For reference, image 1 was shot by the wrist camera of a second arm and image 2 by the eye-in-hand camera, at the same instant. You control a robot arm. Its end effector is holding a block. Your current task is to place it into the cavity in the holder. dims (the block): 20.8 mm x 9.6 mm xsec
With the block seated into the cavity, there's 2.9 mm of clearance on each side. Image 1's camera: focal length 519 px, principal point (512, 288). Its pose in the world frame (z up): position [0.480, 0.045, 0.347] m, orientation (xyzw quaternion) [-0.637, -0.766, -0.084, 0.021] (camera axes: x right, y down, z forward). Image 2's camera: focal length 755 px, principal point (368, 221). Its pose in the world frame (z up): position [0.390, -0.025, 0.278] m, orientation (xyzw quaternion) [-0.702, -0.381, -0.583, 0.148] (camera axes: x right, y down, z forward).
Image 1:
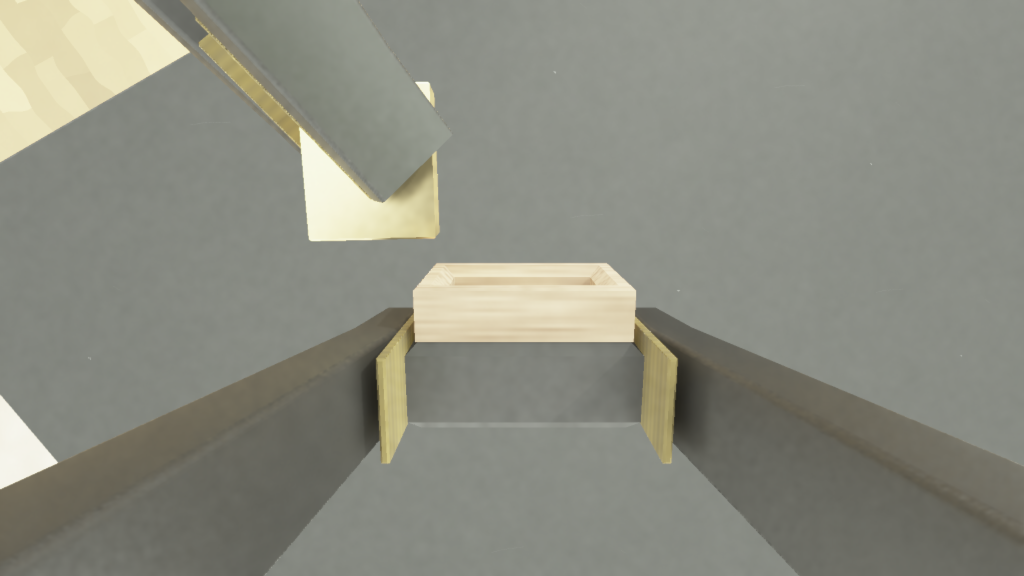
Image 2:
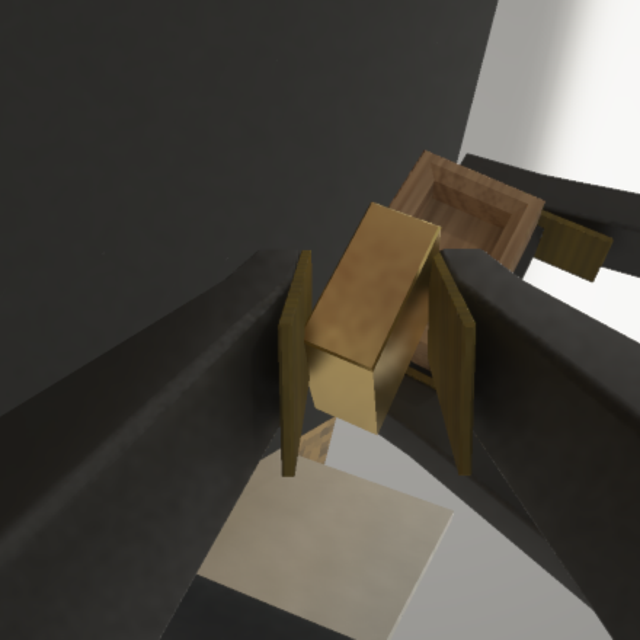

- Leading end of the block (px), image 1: (378, 237)
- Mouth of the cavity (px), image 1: (523, 274)
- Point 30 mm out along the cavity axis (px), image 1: (523, 98)
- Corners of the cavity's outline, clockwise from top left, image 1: (454, 266), (590, 266), (604, 282), (443, 282)
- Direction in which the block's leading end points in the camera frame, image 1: [0.01, 0.98, 0.19]
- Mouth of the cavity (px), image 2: (442, 247)
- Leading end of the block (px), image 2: (376, 358)
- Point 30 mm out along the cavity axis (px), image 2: (460, 138)
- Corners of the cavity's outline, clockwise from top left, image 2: (435, 174), (513, 208), (449, 330), (365, 289)
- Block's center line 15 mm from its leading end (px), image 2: (373, 315)
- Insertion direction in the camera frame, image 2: [0.00, 0.53, 0.85]
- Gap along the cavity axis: 7 mm
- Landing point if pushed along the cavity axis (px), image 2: (375, 374)
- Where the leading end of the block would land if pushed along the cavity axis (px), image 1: (380, 275)
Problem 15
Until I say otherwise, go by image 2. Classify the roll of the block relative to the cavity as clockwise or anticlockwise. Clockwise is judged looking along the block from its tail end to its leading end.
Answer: Anticlockwise
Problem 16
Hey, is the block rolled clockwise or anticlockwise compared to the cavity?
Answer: Anticlockwise
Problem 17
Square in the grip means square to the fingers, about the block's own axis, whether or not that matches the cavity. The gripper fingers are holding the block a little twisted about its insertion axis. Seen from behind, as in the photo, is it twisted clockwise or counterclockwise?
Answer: Clockwise
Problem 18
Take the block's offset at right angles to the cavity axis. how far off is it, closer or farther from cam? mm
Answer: closer, 24 mm
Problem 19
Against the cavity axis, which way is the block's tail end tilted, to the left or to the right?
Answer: Left
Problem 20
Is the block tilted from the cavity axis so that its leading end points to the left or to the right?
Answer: Right
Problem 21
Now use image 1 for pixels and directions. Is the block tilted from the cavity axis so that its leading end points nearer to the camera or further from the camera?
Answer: Nearer
